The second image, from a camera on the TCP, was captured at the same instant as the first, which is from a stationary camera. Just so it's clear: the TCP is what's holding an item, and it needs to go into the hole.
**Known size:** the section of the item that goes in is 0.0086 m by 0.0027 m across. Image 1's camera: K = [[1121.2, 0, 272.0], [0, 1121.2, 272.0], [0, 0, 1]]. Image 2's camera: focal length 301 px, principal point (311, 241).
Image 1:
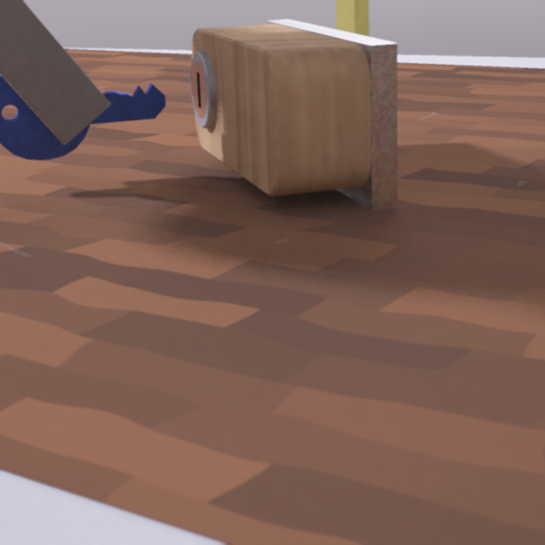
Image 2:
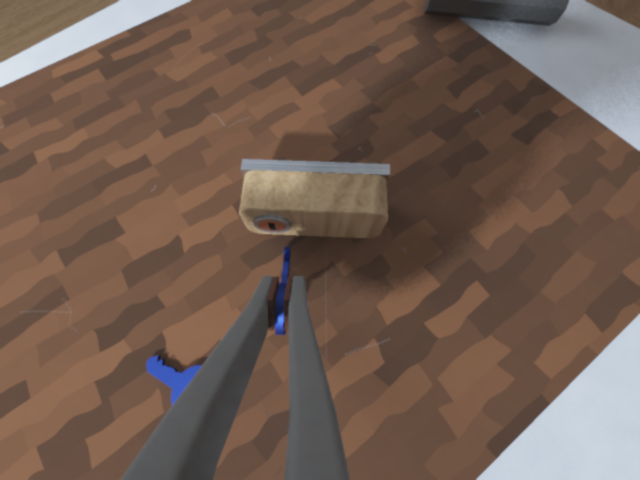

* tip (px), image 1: (164, 99)
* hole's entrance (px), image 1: (199, 90)
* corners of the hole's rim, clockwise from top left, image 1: (196, 71), (199, 72), (201, 108), (198, 107)
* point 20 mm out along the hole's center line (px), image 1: (122, 96)
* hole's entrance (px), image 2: (272, 226)
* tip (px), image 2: (287, 247)
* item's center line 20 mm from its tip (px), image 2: (284, 286)
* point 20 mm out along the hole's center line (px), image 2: (268, 263)
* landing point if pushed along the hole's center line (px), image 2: (289, 227)
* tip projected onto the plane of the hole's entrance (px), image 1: (207, 96)
